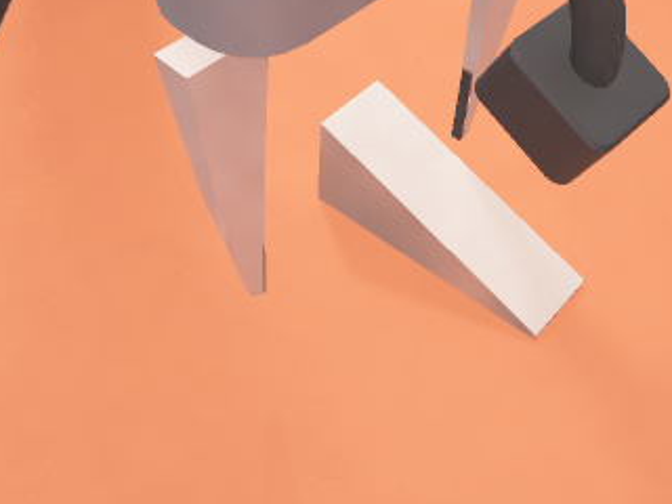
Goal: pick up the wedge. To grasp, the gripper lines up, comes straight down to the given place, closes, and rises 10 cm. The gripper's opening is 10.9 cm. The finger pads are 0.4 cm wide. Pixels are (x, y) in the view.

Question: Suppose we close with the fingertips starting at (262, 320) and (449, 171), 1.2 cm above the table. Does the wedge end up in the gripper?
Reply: Yes.
